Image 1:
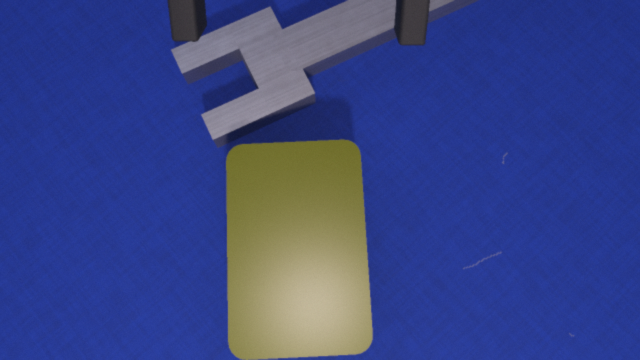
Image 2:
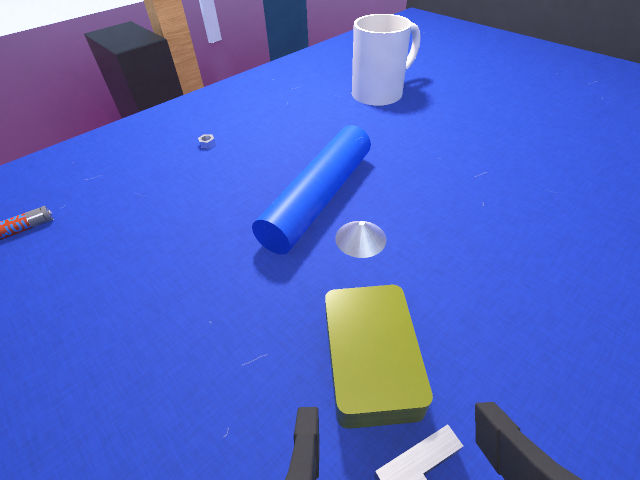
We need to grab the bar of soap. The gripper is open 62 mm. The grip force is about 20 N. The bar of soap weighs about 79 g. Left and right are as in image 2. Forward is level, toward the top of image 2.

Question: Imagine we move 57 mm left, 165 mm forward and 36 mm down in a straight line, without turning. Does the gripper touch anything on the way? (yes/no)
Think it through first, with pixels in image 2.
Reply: Path of the gripper's tip: (396, 425) to (287, 213)
Height above the table: 70 mm to 34 mm
Nothing is in the way.
Answer: no
